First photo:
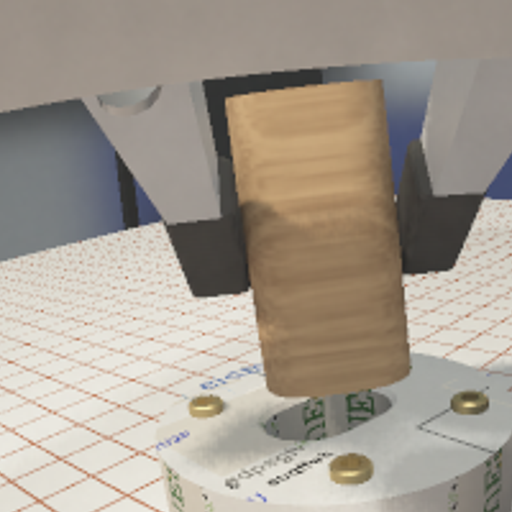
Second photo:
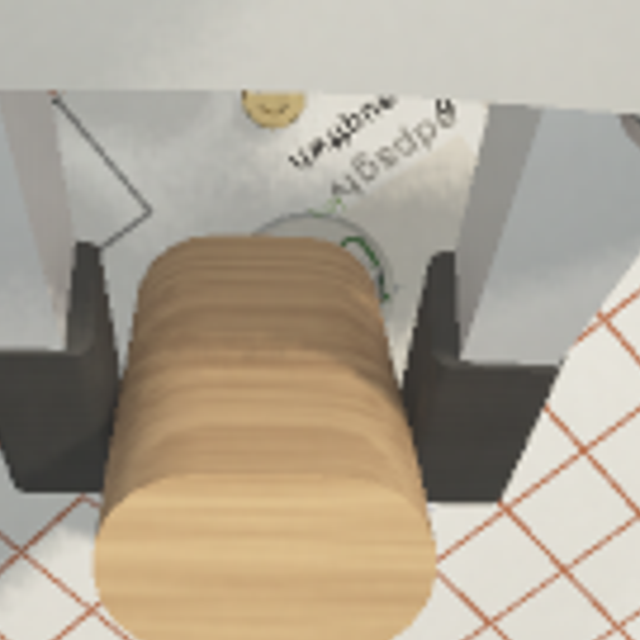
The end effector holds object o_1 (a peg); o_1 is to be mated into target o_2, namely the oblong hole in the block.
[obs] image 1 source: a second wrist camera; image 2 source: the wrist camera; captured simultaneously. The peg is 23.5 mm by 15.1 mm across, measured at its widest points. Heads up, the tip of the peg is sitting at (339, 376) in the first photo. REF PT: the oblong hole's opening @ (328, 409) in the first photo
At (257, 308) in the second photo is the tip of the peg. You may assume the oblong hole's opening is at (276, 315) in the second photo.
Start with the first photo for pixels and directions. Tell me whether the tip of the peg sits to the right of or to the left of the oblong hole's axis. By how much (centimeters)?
0.2 cm right
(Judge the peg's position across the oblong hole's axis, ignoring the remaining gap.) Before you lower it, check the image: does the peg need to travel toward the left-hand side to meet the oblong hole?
Yes
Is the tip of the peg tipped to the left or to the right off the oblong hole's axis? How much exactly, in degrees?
2° right
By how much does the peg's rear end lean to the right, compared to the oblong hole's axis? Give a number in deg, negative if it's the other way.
-2
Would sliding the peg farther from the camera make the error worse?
No
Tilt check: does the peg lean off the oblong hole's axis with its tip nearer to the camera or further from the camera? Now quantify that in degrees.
1° nearer
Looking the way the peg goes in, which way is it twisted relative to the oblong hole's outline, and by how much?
Clockwise, 38°
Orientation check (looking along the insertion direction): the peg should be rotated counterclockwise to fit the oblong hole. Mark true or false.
True
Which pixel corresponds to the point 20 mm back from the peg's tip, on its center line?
(324, 254)
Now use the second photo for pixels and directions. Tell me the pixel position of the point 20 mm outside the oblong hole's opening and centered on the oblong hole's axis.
(272, 399)
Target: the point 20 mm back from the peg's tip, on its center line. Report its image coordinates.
(259, 400)
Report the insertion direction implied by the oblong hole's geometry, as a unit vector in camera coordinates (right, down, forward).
[0.02, -0.56, 0.83]
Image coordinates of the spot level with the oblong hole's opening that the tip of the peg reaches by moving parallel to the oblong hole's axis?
(259, 282)
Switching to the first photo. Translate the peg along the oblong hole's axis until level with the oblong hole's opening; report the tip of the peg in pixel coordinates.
(342, 416)
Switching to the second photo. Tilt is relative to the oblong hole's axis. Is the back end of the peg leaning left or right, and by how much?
Right, 2°
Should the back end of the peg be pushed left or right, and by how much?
Left, 2°
